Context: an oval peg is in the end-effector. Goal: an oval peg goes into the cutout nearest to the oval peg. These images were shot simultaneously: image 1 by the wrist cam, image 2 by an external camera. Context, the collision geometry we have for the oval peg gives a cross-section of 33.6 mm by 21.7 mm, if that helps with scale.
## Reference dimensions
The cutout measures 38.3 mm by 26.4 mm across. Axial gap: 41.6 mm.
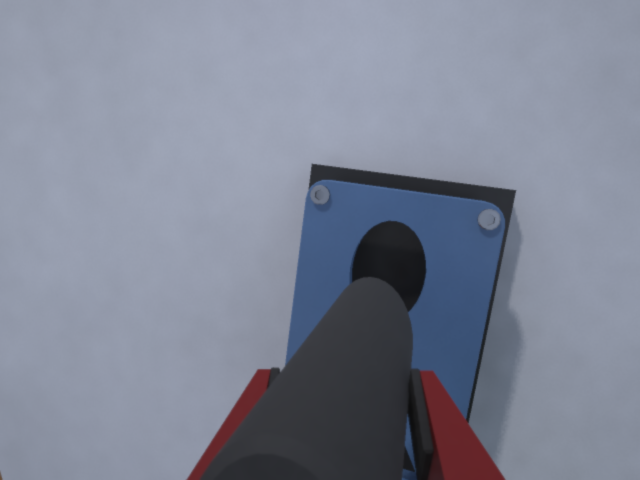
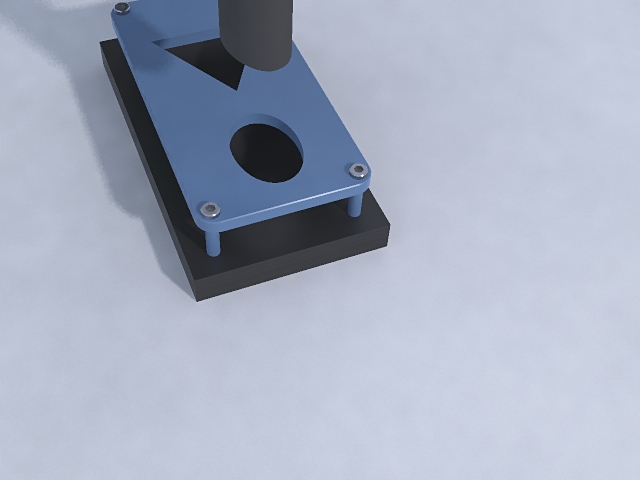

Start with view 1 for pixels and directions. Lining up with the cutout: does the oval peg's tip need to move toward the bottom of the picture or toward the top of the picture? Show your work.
Leading end at (370,339), cutout at (386,274)
Gap along the axis ≈ 41.6 mm
Pushed straight in, it lands at (385,298)
Its miss has a component of 23.3 px toward the bottom of the picture
Scale that way ≈ 2.78 px/mm
Offset = 23.3 / 2.78 = 8.4 mm
Answer: up
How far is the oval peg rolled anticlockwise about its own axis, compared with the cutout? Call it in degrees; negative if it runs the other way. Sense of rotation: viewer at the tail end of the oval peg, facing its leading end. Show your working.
Across its leading end, its midline runs from (334,336) to (408,342)
Matched to the cutout, that would run from (334,331) to (407,347)
So it's rolled about 8° anticlockwise
Answer: 8
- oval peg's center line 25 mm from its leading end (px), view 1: (354,383)
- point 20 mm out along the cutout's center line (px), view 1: (381,288)
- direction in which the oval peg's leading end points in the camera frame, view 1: [0.24, -0.13, 0.96]
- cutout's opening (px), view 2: (265,146)
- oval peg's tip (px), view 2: (255,44)
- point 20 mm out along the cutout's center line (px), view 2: (265,106)
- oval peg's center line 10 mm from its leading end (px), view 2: (254,19)
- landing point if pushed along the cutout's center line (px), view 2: (256,132)
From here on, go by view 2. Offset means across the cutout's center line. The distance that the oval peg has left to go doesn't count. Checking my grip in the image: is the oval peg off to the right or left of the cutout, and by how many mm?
Left, 3.5 mm
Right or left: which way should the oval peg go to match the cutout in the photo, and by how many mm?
Right, 3.5 mm
